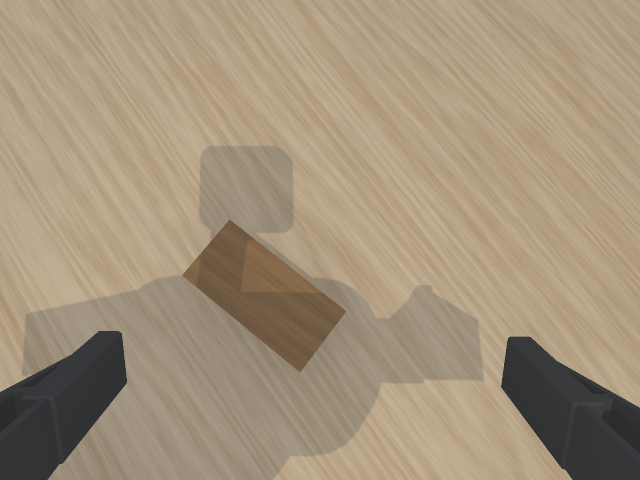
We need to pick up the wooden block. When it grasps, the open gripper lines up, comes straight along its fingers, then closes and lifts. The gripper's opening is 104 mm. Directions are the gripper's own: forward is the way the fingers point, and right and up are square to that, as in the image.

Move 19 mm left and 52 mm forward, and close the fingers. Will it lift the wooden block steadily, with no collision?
Yes.

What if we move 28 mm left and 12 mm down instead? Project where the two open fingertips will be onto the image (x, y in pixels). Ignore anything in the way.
(30, 393) and (400, 398)

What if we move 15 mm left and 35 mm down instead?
(84, 463) and (437, 466)
